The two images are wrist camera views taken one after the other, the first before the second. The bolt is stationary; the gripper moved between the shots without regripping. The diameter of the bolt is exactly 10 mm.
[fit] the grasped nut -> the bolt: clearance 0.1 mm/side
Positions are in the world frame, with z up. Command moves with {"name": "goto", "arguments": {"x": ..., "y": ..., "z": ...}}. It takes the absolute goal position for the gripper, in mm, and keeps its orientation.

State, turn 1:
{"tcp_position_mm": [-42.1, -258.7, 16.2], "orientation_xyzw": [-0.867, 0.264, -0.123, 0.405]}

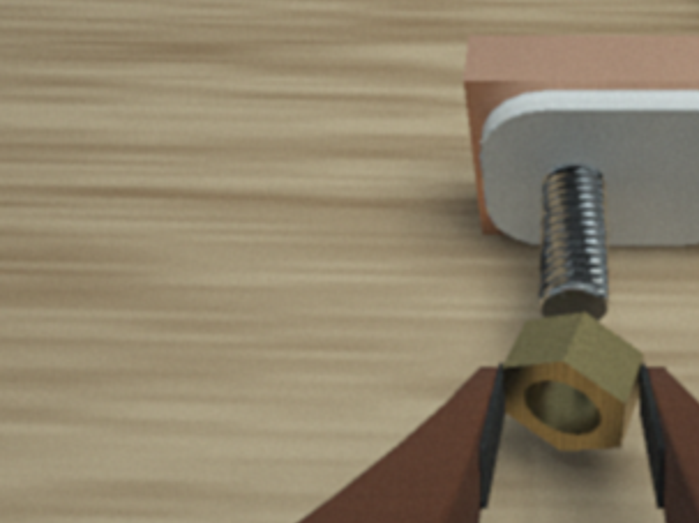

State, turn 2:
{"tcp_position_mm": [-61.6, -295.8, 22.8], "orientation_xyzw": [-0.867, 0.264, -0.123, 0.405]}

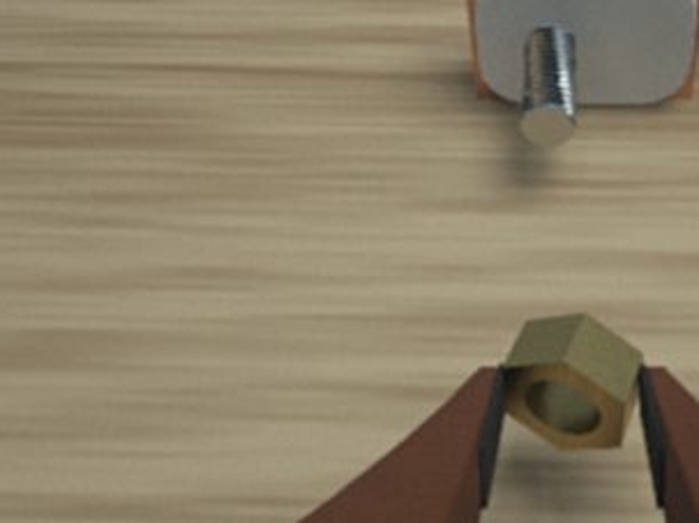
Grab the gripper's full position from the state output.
[-61.6, -295.8, 22.8]
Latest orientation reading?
[-0.867, 0.264, -0.123, 0.405]
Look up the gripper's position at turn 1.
[-42.1, -258.7, 16.2]
